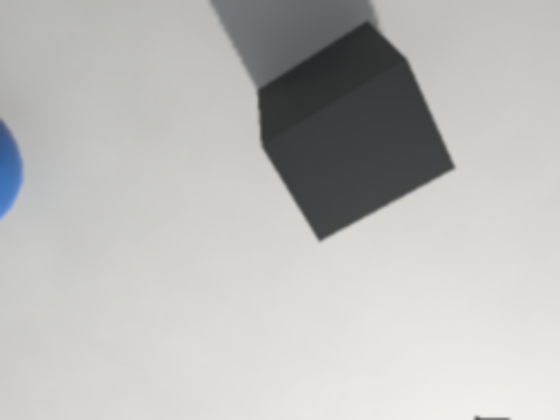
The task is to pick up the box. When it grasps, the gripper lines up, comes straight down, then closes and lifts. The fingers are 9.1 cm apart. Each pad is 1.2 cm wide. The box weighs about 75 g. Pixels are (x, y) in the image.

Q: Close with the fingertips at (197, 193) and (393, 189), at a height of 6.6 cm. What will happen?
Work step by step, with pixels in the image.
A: Way in: clear.
The fingers overlap it by 2.9 cm from their tips.
They meet a corner or a slope.
That's too steep for friction to hold.
Answer: It slips out of the fingers as they lift.
